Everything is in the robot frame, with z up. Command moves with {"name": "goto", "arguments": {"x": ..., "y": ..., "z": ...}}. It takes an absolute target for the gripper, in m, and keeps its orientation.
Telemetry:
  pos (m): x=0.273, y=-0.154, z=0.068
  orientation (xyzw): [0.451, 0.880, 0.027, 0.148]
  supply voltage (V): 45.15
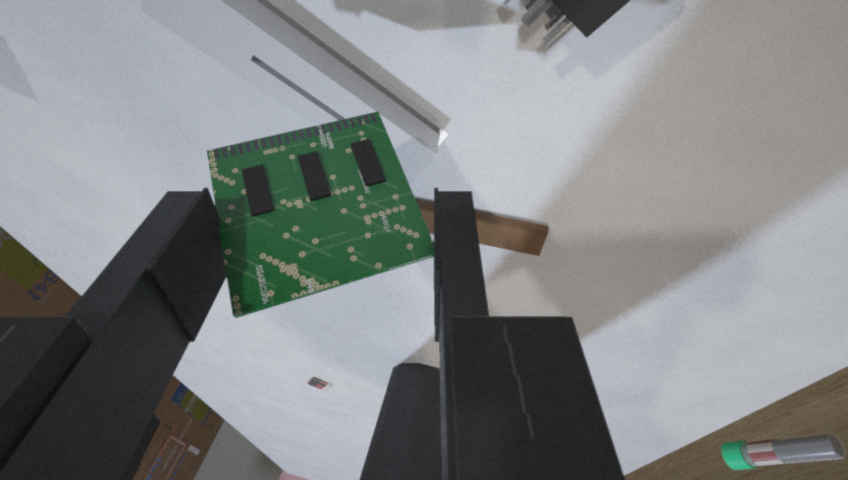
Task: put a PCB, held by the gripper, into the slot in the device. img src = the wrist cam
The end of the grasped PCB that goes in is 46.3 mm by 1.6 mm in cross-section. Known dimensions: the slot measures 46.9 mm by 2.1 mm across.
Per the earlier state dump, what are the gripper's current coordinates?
x=0.273, y=-0.154, z=0.068
